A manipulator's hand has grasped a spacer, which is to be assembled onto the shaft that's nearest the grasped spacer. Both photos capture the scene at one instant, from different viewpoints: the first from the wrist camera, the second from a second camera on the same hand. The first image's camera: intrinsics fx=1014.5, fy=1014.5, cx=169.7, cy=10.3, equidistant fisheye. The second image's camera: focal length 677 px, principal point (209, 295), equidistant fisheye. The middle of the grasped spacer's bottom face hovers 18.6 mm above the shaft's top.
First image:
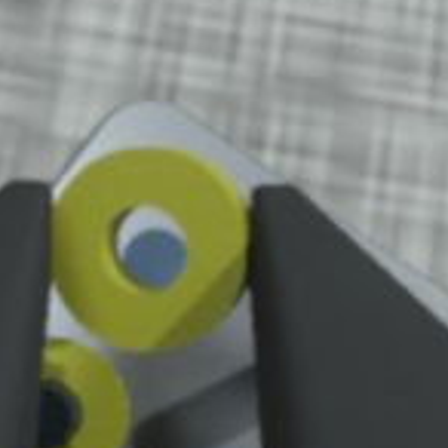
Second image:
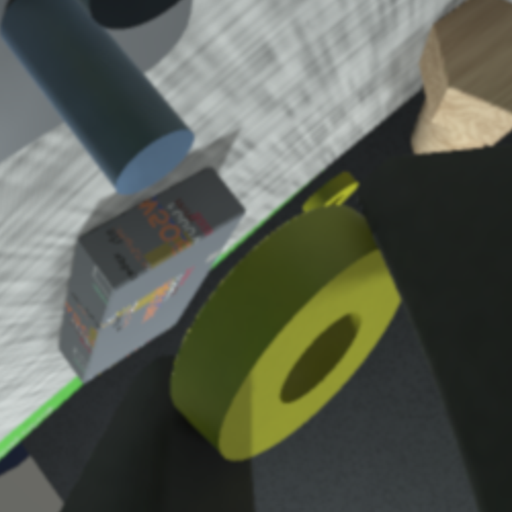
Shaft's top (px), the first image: (155, 261)
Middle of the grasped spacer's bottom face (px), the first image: (158, 244)
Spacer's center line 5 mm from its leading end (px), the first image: (146, 249)
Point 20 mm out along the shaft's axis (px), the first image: (156, 243)
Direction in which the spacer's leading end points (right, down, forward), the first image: [0.26, 0.12, 0.96]
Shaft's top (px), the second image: (155, 163)
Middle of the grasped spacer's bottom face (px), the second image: (271, 314)
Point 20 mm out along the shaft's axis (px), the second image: (282, 325)
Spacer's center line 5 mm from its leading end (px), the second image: (310, 348)
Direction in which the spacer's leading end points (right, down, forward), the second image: [-0.66, -0.60, 0.46]
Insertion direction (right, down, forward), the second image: [-0.60, -0.79, 0.16]
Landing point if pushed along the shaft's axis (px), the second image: (154, 164)
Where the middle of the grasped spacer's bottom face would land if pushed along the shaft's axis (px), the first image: (157, 261)
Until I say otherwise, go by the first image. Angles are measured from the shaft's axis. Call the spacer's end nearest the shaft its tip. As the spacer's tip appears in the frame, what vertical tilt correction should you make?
Tip tilted down
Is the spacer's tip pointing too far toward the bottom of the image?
No
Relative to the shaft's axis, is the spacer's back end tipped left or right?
Left
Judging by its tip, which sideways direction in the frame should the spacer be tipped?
Left
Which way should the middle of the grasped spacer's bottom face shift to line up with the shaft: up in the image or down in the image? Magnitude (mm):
0.0 mm
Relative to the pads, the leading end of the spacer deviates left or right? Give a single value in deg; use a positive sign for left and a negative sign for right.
-16
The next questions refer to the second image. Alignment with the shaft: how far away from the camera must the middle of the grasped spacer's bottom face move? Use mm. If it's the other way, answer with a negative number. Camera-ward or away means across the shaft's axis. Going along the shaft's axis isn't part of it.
-0.1
